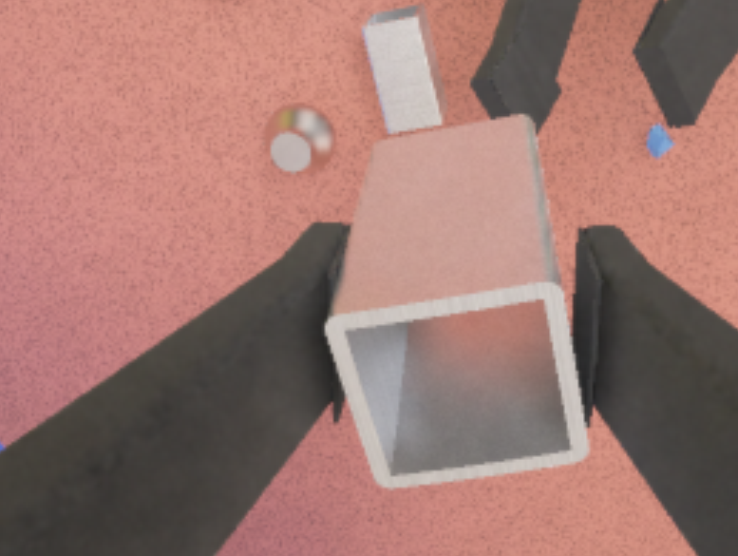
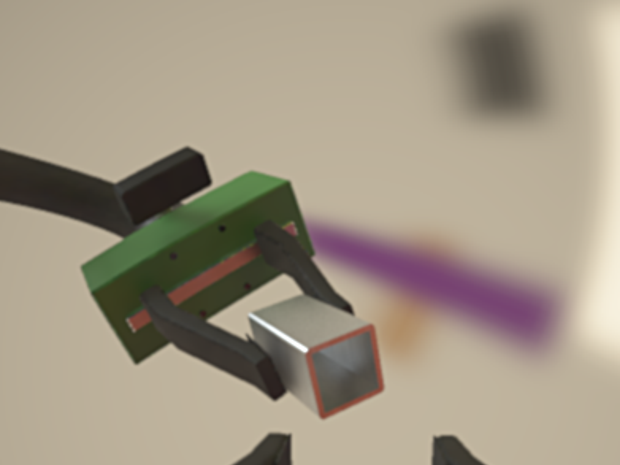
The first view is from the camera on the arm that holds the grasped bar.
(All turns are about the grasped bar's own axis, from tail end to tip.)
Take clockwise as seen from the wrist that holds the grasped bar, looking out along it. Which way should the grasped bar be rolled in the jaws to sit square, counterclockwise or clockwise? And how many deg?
clockwise, 12.0°
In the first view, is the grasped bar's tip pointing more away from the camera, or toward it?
away
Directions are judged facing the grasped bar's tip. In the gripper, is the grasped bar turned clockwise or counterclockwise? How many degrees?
clockwise, 12.0°
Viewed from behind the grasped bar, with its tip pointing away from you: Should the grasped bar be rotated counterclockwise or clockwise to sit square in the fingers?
clockwise
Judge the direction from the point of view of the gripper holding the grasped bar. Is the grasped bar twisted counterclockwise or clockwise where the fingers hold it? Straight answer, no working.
counterclockwise
